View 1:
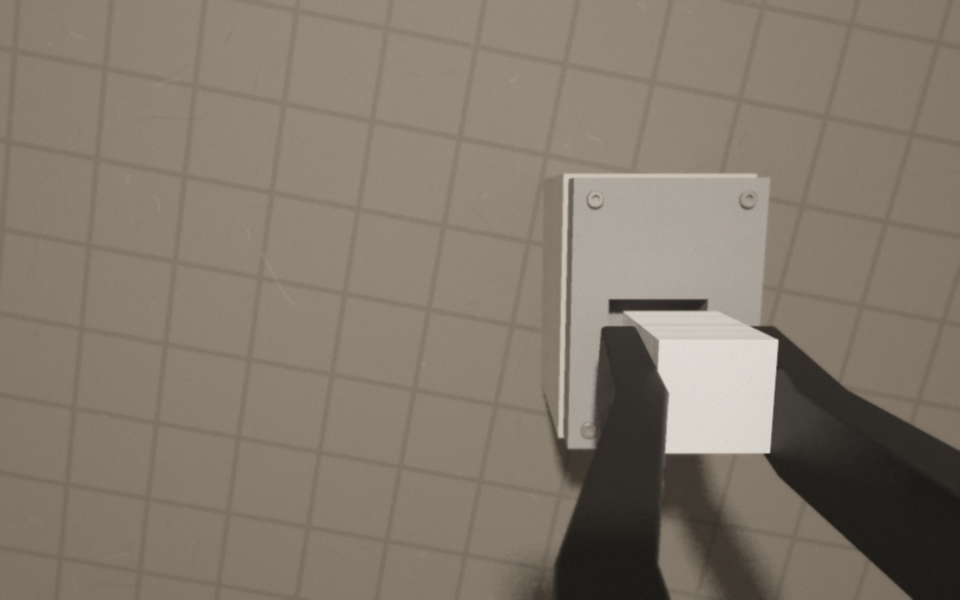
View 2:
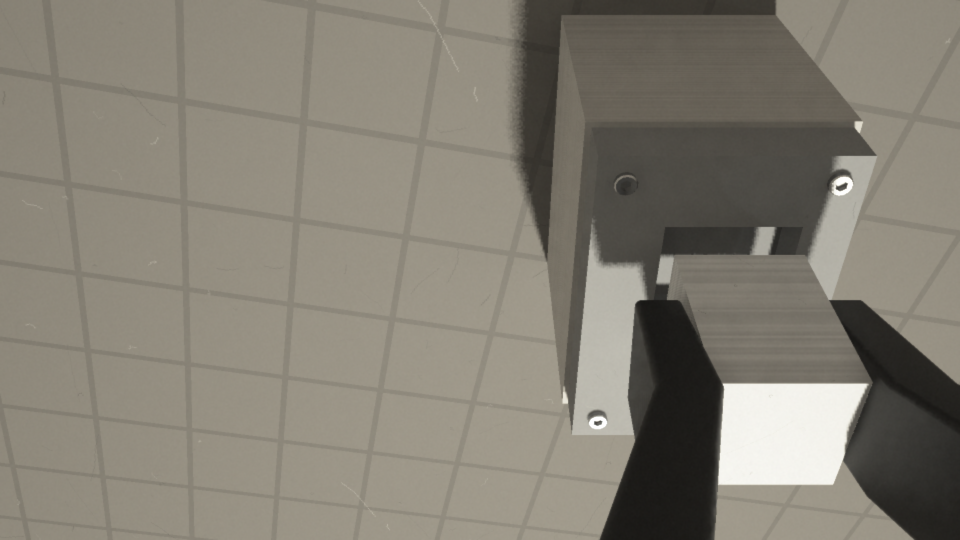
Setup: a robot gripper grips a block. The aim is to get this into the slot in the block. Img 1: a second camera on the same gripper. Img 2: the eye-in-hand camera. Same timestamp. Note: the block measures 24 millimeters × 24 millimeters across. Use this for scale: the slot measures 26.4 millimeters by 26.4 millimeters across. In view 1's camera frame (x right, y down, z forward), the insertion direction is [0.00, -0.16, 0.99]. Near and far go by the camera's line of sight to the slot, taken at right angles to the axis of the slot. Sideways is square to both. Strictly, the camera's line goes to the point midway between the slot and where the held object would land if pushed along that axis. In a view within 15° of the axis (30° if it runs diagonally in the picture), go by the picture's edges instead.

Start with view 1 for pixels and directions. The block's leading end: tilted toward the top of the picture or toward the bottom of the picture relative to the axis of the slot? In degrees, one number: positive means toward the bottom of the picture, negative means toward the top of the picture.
0
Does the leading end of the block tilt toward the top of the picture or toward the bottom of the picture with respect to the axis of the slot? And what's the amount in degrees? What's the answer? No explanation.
0 degrees
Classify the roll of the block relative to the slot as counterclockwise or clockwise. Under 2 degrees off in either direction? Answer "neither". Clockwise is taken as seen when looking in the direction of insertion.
neither
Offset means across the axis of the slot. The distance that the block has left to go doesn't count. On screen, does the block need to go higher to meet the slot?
Yes
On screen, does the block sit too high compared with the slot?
No
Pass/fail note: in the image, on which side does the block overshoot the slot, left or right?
Right
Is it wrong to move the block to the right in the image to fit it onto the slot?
Yes
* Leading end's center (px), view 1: (668, 357)
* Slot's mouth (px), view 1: (656, 347)
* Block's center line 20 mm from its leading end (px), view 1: (694, 379)
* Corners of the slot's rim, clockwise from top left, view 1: (608, 298), (708, 298), (702, 394), (605, 394)
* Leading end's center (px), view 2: (727, 305)
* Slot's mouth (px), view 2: (722, 281)
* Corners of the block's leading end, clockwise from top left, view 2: (674, 254), (804, 254), (776, 351), (657, 351)
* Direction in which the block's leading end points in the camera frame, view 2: [0.00, -0.60, 0.80]
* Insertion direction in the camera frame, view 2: [0.00, -0.59, 0.81]
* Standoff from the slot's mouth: 8.3 mm
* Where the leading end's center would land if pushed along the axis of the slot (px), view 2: (718, 279)
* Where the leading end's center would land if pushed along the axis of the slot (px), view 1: (659, 349)
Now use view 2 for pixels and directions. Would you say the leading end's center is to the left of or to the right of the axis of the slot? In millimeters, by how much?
0.6 mm left
